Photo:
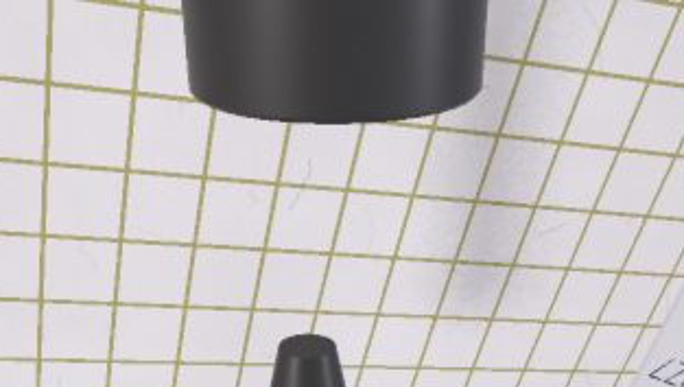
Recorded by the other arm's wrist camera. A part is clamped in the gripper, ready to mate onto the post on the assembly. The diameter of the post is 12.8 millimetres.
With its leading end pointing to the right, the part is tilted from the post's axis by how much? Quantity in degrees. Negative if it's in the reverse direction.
1

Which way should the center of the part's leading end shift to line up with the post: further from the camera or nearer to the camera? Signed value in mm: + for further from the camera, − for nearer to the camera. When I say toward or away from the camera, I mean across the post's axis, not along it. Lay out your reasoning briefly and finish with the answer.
Leading end at [335, 88], post at [307, 345]
Gap along the axis ≈ 15.6 mm
Pushed straight on, it lands at [335, 331]
Its miss has a component of 14.0 px further from the camera
Scale that way ≈ 6.22 px/mm
Offset = 14.0 / 6.22 = 2.3 mm
=> -2.3

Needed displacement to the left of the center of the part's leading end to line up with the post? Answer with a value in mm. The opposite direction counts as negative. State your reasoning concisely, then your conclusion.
Leading end at [335, 88], post at [307, 345]
Gap along the axis ≈ 15.6 mm
Pushed straight on, it lands at [335, 331]
Its miss has a component of 28.3 px to the right
Scale that way ≈ 14.85 px/mm
Offset = 28.3 / 14.85 = 1.9 mm
=> 1.9
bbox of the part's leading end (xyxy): [189, 59, 480, 125]
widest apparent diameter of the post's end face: 58 px
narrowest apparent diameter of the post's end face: 25 px
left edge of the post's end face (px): [278, 345]
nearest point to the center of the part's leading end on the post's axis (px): [303, 97]
